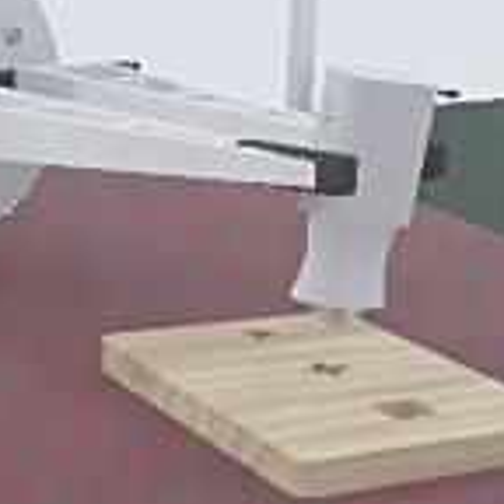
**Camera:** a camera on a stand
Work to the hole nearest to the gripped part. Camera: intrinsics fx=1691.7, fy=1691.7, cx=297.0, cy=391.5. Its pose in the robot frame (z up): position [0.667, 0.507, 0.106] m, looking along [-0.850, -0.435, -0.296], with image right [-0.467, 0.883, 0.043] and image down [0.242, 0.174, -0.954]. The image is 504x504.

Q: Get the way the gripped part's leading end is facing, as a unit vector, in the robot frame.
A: [0.05, -0.13, -0.99]

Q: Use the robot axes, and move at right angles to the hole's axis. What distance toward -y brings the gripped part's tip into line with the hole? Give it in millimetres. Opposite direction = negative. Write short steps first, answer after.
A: Move to the right ≈ -0.6 mm, along [-0.44, 0.90, 0.00]
Move away from the viewer ≈ -1.3 mm, along [-0.90, -0.44, 0.00]
y: -0.6 × 0.9 + -1.3 × -0.44 = 0.0 mm
Answer: 0.0

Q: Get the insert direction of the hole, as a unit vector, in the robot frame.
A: [0.00, 0.00, -1.00]

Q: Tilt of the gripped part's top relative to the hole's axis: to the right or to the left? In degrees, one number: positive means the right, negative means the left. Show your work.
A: Leading end at (332,324)
50 mm back along its center line: (382,75)
If it were straight, that would be at (345,70)
The difference has a component of 37.5 px to the right
At about 5.27 px/mm, that's 37.5 / 5.27 = 7.1 mm
Its top leans asin(7.1 / 50) = 8° that way, so its leading end points to the left
Answer: 8

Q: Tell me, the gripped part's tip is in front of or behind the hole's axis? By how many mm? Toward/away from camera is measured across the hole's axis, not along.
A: Hard to tell from this view: probably between 4.0 mm in front and 7.0 mm behind. I'd look again from closer, or from another side.

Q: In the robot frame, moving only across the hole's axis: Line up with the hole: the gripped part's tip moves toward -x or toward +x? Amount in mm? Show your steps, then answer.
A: Move to the right ≈ -0.6 mm, along [-0.44, 0.90, 0.00]
Move away from the viewer ≈ -1.3 mm, along [-0.90, -0.44, 0.00]
x: -0.6 × -0.44 + -1.3 × -0.9 = 1.4 mm
Answer: +x, 1.4 mm

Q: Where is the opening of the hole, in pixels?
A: (327,369)

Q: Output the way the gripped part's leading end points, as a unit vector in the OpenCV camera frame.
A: [-0.18, 0.93, 0.31]

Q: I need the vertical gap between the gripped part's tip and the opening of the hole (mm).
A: 8.9 mm

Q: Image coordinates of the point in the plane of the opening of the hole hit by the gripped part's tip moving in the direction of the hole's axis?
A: (330,367)
